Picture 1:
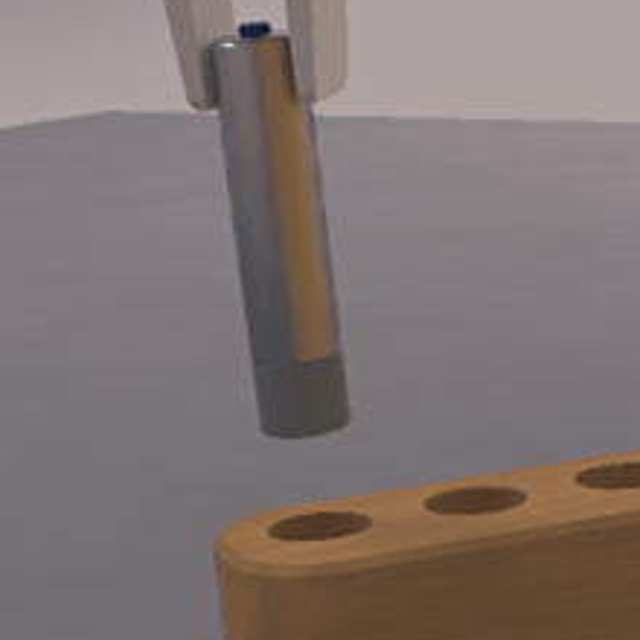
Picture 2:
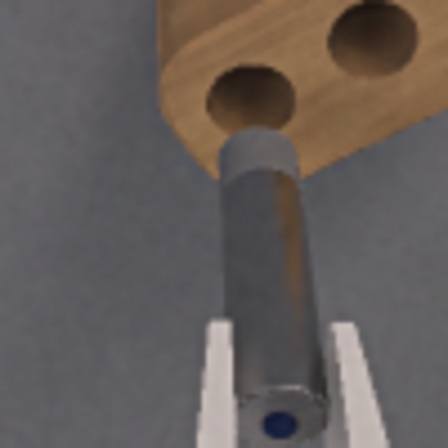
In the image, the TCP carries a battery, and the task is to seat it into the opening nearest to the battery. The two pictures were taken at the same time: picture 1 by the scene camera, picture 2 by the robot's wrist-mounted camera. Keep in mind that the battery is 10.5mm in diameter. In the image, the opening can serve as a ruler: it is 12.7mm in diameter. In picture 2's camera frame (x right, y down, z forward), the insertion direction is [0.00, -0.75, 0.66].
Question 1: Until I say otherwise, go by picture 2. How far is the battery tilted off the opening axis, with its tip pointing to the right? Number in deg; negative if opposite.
+1
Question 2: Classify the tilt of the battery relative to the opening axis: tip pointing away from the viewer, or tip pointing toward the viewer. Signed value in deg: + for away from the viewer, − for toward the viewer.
-2
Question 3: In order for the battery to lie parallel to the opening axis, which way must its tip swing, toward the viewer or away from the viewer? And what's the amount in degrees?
away, 2 deg
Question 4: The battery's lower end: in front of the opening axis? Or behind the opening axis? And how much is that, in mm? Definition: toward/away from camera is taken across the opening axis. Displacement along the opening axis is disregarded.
behind, 1.0 mm
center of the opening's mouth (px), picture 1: (319, 526)
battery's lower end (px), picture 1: (306, 427)
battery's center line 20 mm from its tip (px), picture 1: (284, 254)
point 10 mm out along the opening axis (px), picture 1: (310, 443)
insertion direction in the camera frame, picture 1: [0.08, 0.95, 0.31]
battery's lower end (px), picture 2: (257, 157)
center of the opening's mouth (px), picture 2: (251, 102)
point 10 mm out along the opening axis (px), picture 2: (256, 142)
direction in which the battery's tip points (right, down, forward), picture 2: [0.02, -0.78, 0.63]
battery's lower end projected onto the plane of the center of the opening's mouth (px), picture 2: (251, 108)
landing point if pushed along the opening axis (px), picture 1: (316, 528)
